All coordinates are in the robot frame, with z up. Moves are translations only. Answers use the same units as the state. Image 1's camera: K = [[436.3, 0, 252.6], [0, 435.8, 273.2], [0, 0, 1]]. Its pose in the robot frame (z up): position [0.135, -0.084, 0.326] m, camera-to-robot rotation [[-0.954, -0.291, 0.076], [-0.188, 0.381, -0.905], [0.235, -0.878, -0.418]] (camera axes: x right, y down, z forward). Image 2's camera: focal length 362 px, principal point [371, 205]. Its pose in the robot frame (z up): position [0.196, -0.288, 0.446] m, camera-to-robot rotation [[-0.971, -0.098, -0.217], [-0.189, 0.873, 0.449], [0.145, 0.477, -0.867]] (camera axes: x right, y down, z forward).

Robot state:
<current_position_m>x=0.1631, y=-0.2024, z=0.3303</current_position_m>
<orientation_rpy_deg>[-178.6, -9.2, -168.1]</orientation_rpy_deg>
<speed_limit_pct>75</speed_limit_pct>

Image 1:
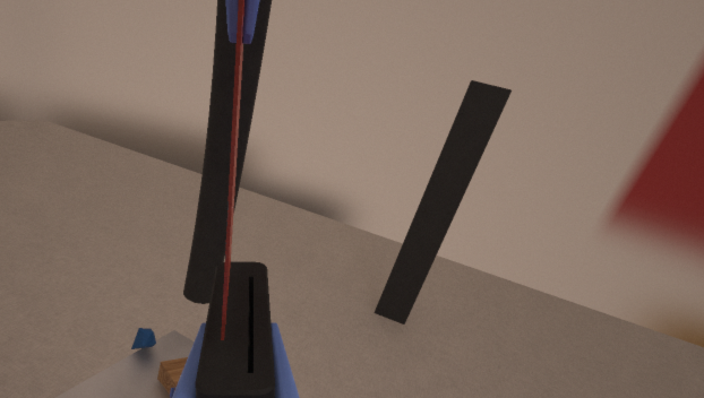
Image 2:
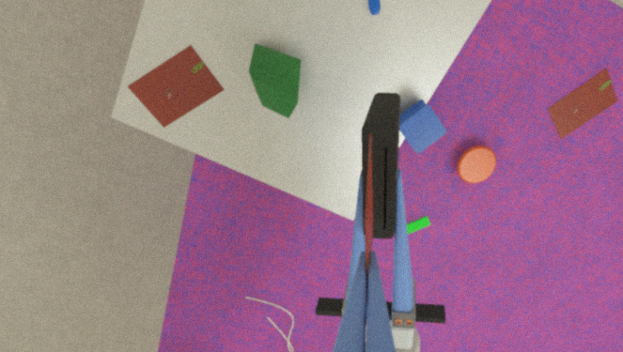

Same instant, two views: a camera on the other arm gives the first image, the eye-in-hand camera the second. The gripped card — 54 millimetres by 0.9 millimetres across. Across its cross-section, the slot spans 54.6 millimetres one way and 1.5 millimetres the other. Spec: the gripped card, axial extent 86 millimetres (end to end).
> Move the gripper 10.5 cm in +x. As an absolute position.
x=0.2681, y=-0.2024, z=0.3303
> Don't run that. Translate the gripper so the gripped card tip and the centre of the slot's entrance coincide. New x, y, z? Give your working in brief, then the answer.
Now at x=0.1631, y=-0.2024, z=0.3303
Move by x=-0.0101, y=0.0077, z=-0.0014
x: 0.1631 - 0.0101 = 0.1530
y: -0.2024 + 0.0077 = -0.1947
z: 0.3303 - 0.0014 = 0.3289
Answer: x=0.1530, y=-0.1947, z=0.3289
